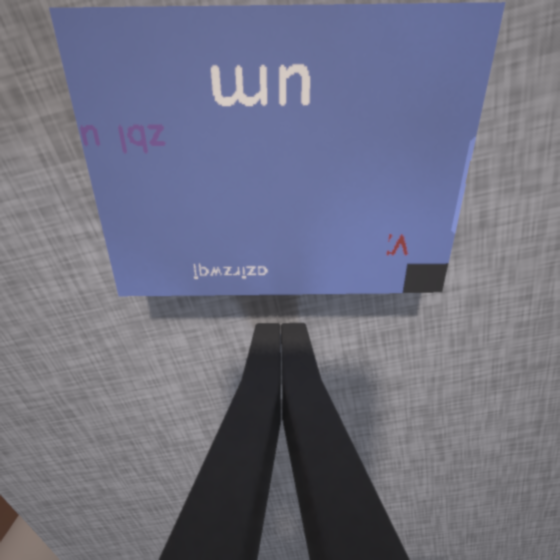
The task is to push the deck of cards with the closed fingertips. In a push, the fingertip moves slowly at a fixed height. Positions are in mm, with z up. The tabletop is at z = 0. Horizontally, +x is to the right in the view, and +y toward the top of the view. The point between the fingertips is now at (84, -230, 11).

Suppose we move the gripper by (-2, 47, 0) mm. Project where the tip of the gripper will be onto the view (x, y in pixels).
(275, 200)

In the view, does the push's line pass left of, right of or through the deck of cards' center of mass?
Through it

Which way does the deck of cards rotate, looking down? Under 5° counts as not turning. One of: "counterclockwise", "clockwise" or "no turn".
no turn
